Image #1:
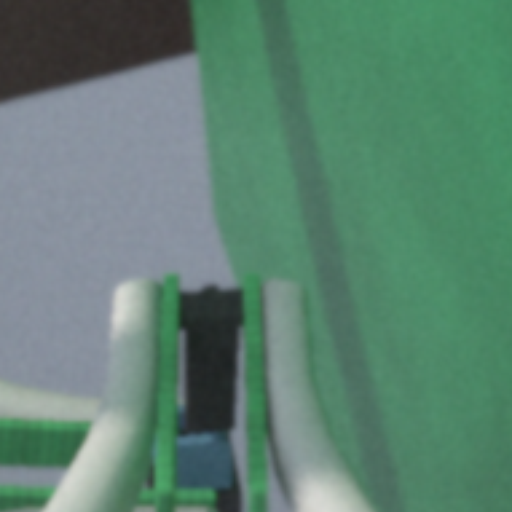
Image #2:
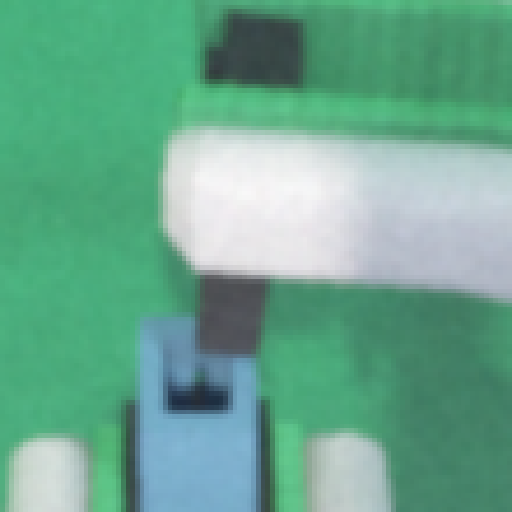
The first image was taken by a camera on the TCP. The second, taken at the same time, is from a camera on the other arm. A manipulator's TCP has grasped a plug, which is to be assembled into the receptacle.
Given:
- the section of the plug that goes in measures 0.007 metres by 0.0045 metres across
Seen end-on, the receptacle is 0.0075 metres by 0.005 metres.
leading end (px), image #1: (209, 420)
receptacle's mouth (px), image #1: (190, 422)
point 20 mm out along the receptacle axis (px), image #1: (189, 327)
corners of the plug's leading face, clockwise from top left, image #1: (183, 408), (232, 406), (235, 431), (185, 434)
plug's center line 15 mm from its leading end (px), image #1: (211, 355)
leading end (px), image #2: (227, 322)
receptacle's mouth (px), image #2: (197, 373)
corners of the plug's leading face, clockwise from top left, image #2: (198, 283), (260, 288), (258, 362), (193, 356)
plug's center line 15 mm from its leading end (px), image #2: (248, 175)
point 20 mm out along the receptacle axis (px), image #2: (194, 178)
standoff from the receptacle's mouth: 3 mm
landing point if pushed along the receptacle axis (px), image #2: (227, 347)
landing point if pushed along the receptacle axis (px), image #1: (209, 432)
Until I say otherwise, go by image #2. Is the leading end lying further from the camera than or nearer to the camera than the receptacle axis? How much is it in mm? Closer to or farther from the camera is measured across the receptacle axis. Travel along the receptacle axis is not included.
further, 2 mm
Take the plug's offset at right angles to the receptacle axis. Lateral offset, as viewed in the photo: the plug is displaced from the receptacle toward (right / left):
Right
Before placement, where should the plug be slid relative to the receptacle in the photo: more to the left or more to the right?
It should be slid more to the left.
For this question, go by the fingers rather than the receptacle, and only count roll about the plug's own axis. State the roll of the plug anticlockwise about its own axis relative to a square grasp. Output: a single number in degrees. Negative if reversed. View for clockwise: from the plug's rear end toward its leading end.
5
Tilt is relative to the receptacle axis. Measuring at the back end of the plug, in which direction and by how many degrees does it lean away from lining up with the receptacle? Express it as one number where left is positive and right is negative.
-5°
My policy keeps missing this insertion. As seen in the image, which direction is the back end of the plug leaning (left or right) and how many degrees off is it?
Right, 5 degrees
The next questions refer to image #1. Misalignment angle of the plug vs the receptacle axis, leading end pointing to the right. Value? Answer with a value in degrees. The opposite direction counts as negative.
-1
